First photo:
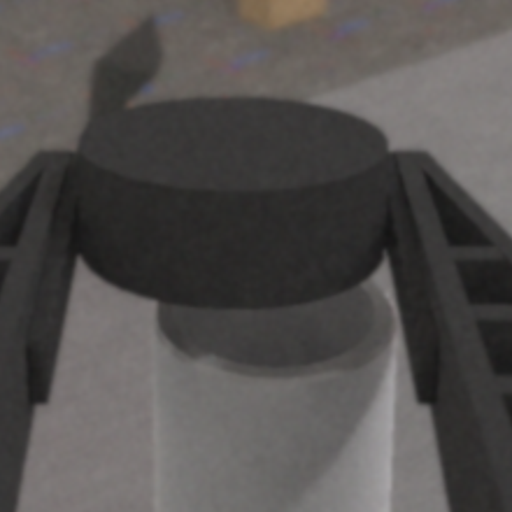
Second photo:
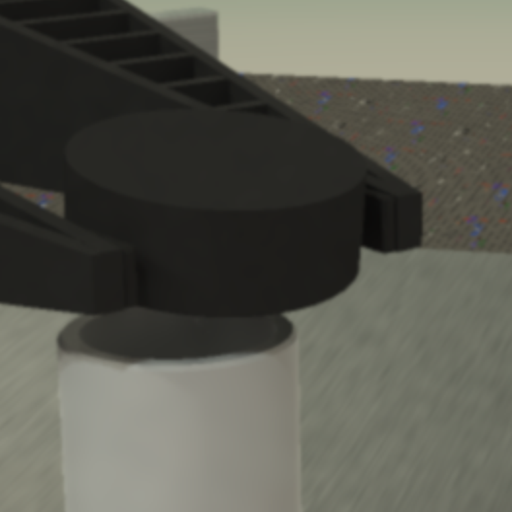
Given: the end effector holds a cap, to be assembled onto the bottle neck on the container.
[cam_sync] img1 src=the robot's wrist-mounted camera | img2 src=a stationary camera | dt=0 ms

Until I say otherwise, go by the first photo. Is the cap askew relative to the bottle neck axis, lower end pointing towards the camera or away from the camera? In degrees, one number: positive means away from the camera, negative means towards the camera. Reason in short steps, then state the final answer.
Lower end at (232, 247)
10 mm back along its center line: (233, 150)
If it were straight, that would be at (232, 155)
The difference has a component of 6.1 px away from the camera
At about 4.5 px/mm, that's 6.1 / 4.5 = 1.4 mm
Its back end leans asin(1.4 / 10) = 8° that way, so its lower end points towards the camera
Answer: -8
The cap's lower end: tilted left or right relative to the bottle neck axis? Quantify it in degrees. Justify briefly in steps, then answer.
Lower end at (232, 247)
10 mm back along its center line: (233, 150)
If it were straight, that would be at (232, 155)
The difference has a component of 0.9 px right
At about 10.25 px/mm, that's 0.9 / 10.25 = 0.1 mm
Its back end leans asin(0.1 / 10) = 1° that way, so its lower end points left
Answer: 1° left
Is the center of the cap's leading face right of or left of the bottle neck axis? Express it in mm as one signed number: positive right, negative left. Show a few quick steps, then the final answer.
Lower end at (232, 247), bottle neck at (274, 308)
Gap along the axis ≈ 6.8 mm
Pushed straight on, it lands at (232, 306)
Its miss has a component of 42.2 px left
Scale that way ≈ 9.92 px/mm
Offset = 42.2 / 9.92 = 4.3 mm
Answer: -4.3
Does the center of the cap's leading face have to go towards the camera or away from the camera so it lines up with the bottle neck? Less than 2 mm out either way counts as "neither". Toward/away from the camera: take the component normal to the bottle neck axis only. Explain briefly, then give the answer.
The first photo: lower end at (232, 247), bottle neck at (274, 308)
The second photo: lower end at (212, 260), bottle neck at (178, 330)
Let g be the gap along the axis, d the offset away from the first photo's camera, and s the offset to the right in the first photo
s ≈ -4.2 mm
In the first photo it looks 5.9 mm out along the axis: 0.85 g + 0.53 d + 0.01 s = 5.9
In the second photo it looks 7.1 mm out along the axis: 0.96 g - 0.25 d - 0.16 s = 7.1
Solving: g = 6.8 mm, d = 0.3 mm
Answer: neither
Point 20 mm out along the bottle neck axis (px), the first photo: (276, 127)
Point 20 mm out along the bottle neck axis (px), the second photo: (171, 139)
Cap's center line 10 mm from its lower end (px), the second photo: (216, 168)
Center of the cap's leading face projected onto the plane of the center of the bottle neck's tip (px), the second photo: (214, 323)
